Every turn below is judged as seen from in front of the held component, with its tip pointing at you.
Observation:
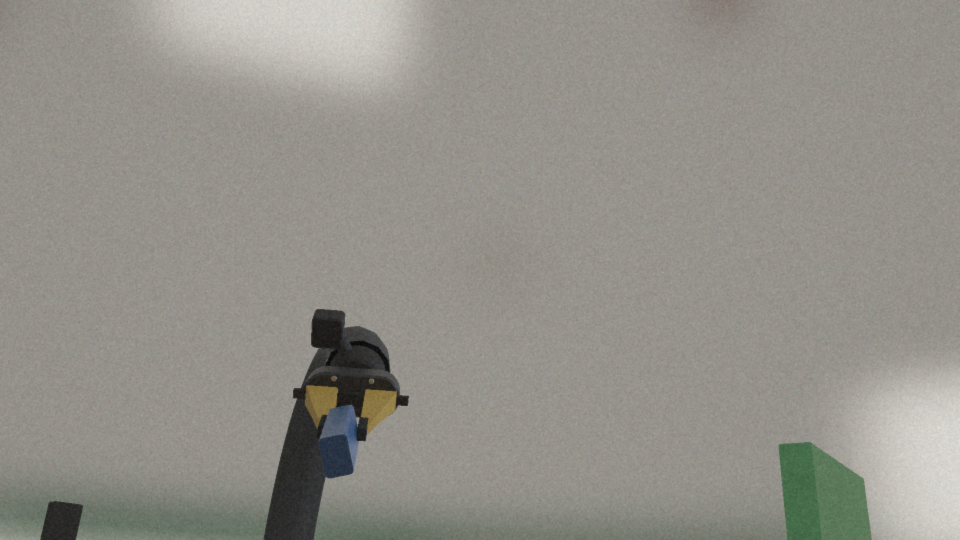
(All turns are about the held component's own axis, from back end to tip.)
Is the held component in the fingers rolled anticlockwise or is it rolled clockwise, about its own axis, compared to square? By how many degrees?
16° anticlockwise
